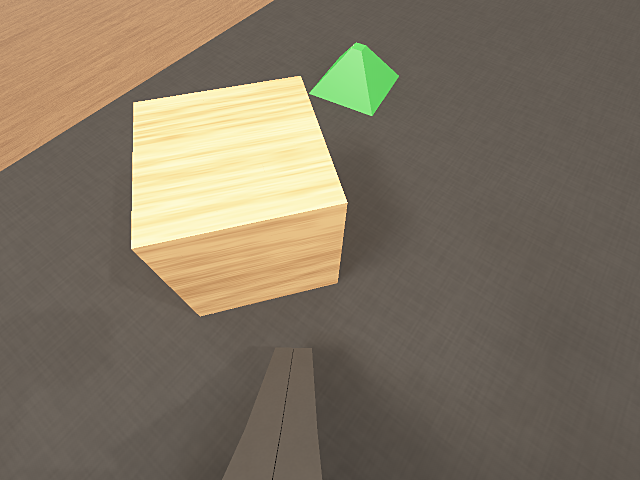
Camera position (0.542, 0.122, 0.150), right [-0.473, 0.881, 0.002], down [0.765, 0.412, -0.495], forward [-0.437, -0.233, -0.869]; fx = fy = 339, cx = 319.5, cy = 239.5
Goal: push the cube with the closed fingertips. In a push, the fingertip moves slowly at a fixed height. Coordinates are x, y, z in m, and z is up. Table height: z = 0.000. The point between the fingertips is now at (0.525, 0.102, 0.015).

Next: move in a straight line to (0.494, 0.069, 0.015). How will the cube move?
It slides along with almost no turn.

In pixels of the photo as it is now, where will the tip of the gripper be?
(265, 258)

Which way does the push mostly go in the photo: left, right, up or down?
up

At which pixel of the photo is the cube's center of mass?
(247, 203)
